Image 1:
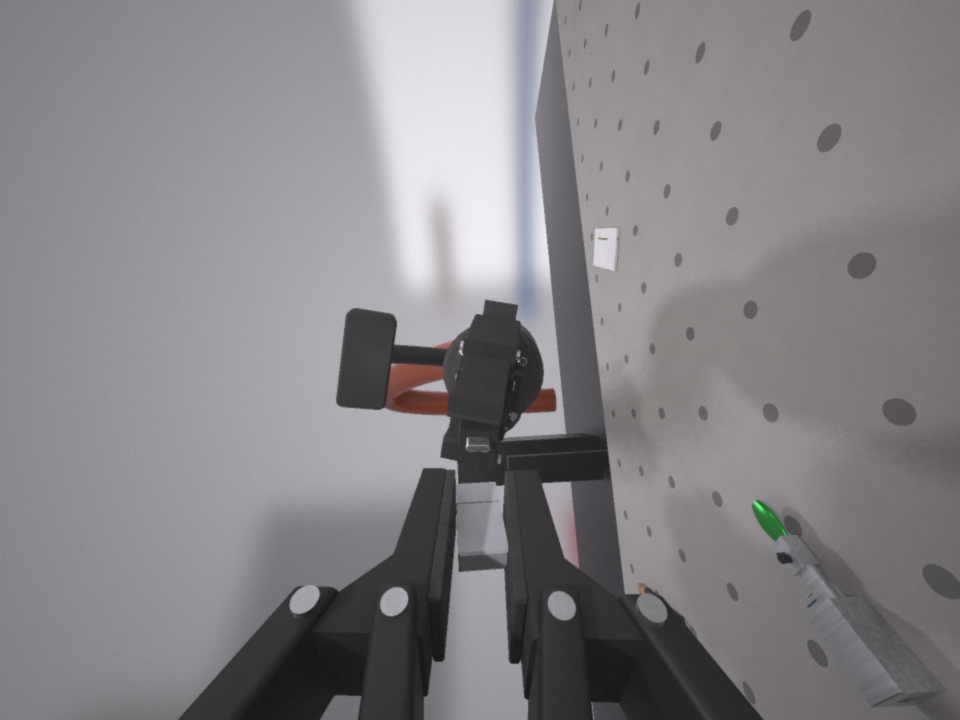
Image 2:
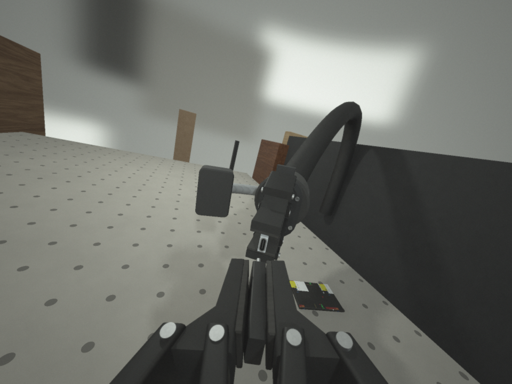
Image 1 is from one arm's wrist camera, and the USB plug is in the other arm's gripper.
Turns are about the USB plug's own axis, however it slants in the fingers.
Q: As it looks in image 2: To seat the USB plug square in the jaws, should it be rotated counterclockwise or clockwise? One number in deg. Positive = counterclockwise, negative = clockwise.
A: 7
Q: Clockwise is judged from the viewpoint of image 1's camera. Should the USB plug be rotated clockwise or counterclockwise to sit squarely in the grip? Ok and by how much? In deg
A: 7 degrees clockwise
